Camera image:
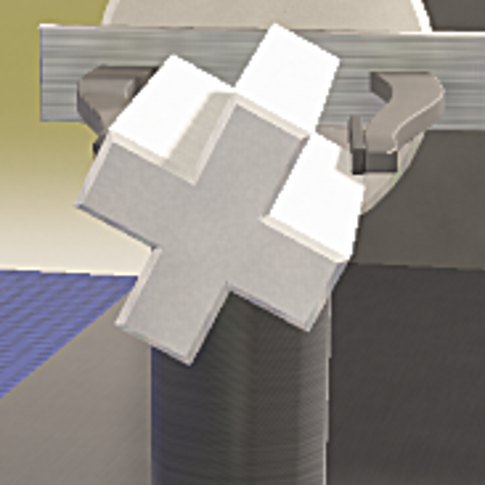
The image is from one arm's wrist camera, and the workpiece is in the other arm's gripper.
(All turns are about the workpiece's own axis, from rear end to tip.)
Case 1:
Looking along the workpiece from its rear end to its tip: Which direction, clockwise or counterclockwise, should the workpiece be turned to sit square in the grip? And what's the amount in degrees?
clockwise, 27 degrees
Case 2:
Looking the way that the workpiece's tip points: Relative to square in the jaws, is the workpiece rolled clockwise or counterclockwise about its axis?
counterclockwise
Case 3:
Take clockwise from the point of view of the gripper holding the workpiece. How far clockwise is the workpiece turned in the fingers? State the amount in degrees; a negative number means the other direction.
-27
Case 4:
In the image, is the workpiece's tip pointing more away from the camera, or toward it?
toward
